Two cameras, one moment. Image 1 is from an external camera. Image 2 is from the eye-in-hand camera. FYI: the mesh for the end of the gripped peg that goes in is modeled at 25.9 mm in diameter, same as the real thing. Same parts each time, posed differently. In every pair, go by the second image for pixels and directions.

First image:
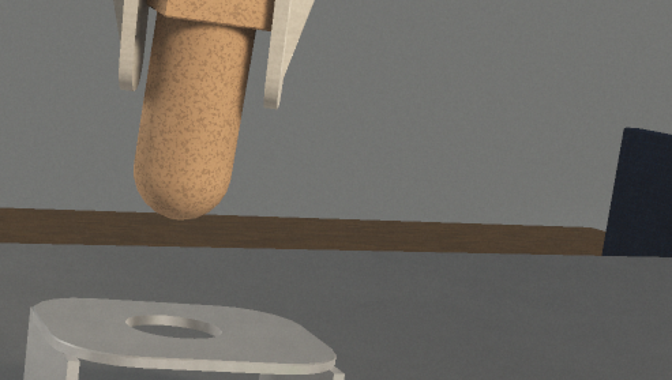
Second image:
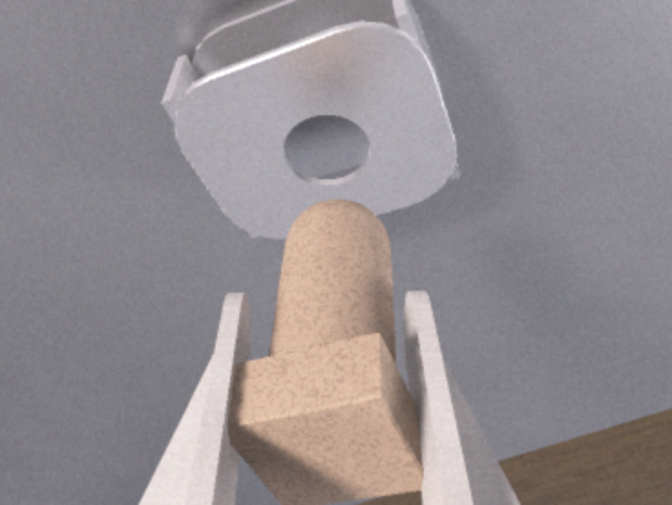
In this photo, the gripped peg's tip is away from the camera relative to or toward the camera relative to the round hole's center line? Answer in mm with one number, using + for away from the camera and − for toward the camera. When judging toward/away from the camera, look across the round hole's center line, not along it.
-1
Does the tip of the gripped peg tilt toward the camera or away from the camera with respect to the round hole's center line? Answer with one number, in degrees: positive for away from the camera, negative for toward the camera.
4

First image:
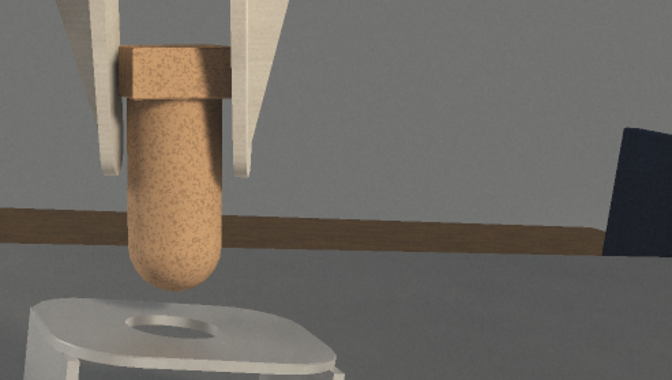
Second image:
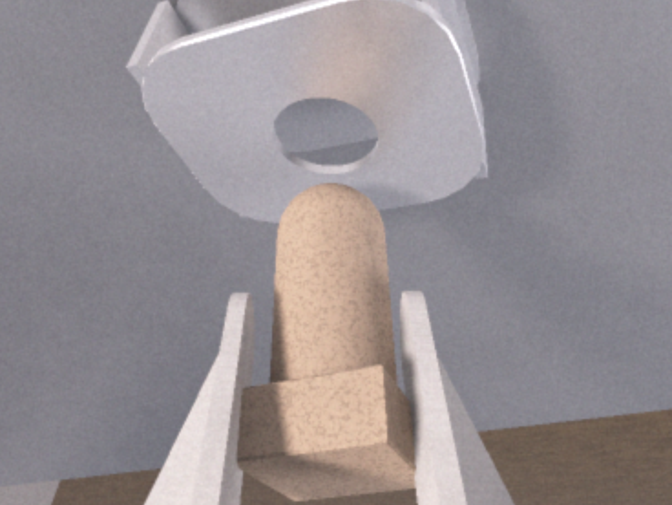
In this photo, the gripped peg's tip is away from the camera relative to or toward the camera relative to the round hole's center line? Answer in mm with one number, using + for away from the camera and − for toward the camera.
13

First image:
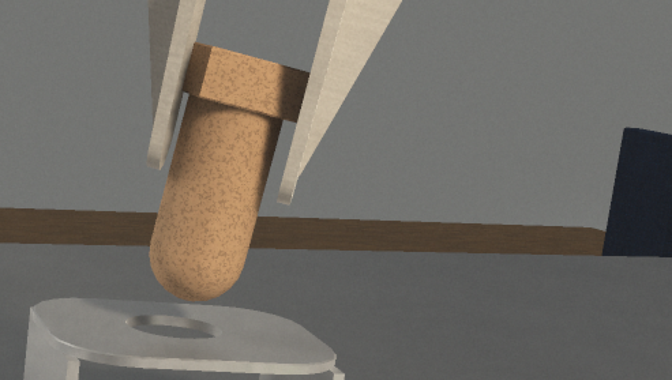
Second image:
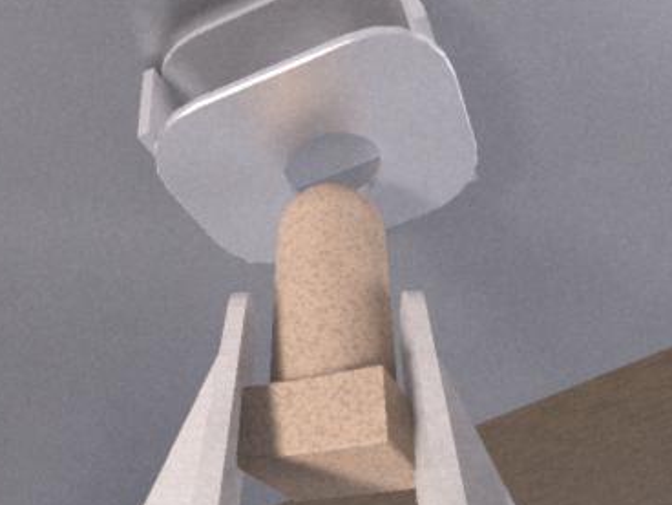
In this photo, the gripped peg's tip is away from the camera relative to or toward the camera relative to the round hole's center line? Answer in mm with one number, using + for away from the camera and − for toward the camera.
1
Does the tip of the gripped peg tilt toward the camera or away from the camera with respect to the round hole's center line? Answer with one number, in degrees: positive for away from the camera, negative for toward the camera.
-3

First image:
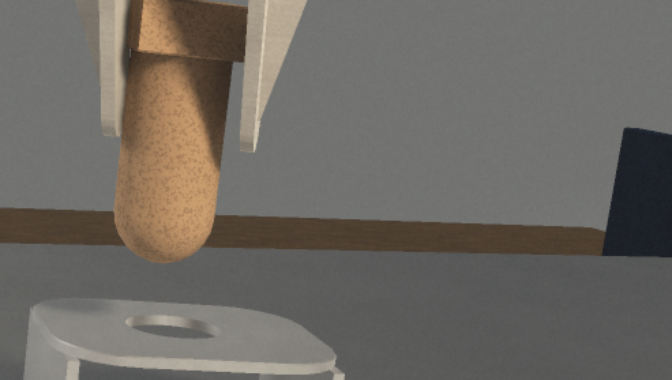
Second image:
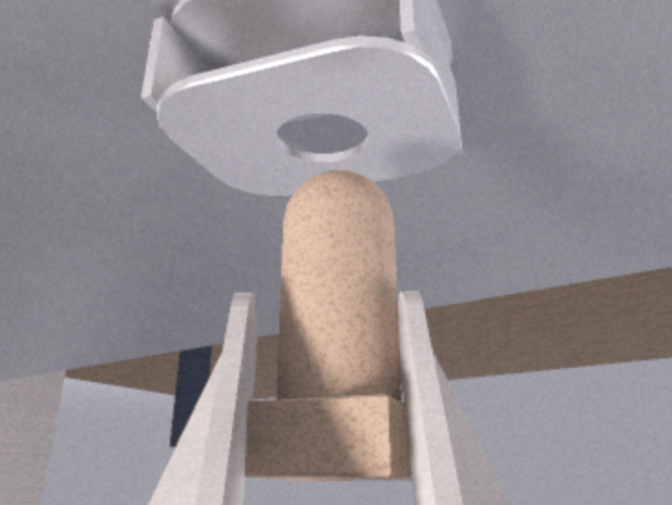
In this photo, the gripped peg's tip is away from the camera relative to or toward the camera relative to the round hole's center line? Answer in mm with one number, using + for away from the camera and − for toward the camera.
-16
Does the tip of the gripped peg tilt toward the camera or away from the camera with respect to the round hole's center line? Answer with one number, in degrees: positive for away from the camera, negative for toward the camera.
0

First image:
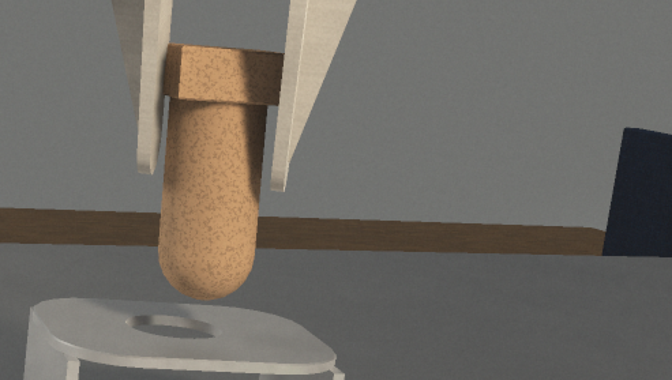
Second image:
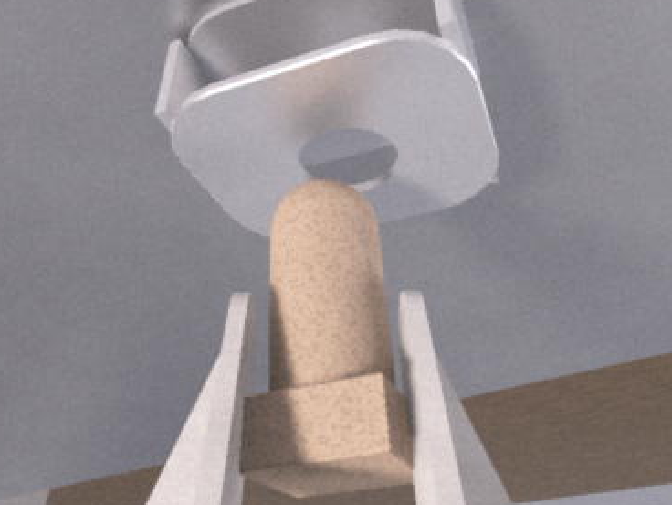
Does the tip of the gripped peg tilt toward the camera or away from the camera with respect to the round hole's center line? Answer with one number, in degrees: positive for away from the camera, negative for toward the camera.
-1
